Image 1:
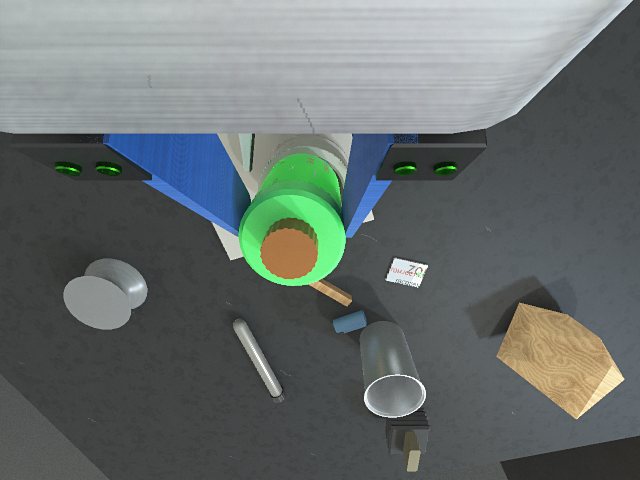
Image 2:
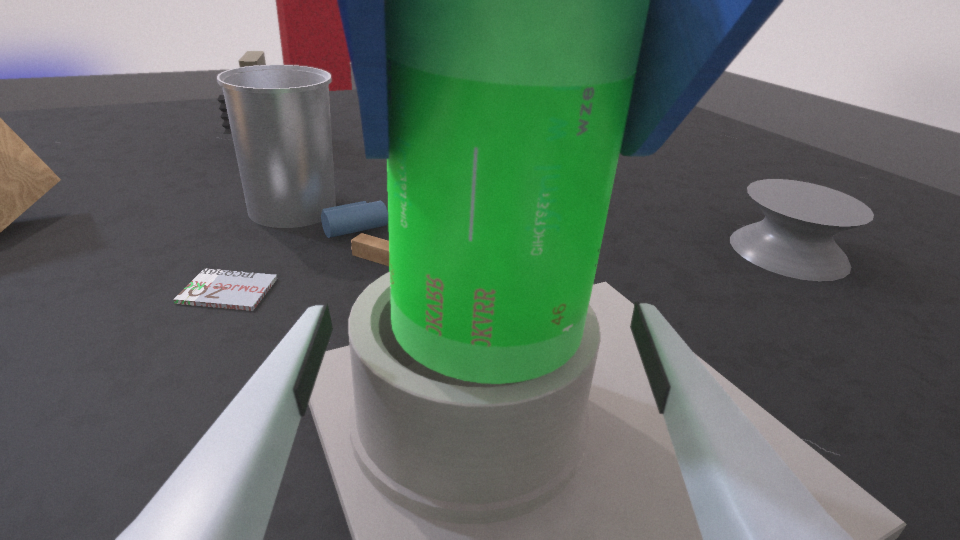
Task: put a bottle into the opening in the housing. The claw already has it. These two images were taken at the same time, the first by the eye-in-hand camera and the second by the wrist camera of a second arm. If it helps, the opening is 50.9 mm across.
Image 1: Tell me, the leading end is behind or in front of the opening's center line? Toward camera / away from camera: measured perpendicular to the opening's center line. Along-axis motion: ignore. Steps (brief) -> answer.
Image 1: leading end at (302, 189), opening at (306, 195)
Image 2: leading end at (486, 323), opening at (475, 315)
Let g be the gap along the axis, d the offset away from image 1's camera, and s the offset to the right in image 1
s ≈ -3.0 mm
In image 1 it looks -3.7 mm out along the axis: 0.32 g + 0.95 d + 0.02 s = -3.7
In image 2 it looks -1.9 mm out along the axis: 0.81 g + 0.58 d - 0.01 s = -1.9
Solving: g = 0.5 mm, d = -4.0 mm
=> in front

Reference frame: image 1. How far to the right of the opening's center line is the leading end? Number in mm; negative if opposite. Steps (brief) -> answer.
Leading end at (302, 189), opening at (306, 195)
Gap along the axis ≈ 0.5 mm
Pushed straight in, it lands at (302, 189)
Its miss has a component of 4.4 px to the left
Scale that way ≈ 1.48 px/mm
Offset = 4.4 / 1.48 = 3.0 mm
=> -3.0

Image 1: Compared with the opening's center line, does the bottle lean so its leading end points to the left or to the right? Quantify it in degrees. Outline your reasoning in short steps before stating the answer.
Leading end at (302, 189)
50 mm back along its center line: (297, 216)
If it were straight, that would be at (297, 217)
The difference has a component of 0.9 px to the left
At about 1.85 px/mm, that's 0.9 / 1.85 = 0.5 mm
Its tail end leans asin(0.5 / 50) = 1° that way, so its leading end points to the right
=> 1 deg right
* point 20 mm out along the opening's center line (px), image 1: (305, 205)
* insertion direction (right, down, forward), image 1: [0.01, -0.44, 0.90]
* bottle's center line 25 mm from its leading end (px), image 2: (494, 238)
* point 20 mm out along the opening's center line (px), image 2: (479, 249)
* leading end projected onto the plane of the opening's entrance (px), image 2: (486, 324)

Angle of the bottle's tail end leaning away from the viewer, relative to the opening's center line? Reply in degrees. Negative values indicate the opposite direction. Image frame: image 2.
-1

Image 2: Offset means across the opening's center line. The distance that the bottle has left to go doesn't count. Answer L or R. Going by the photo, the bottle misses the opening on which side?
R
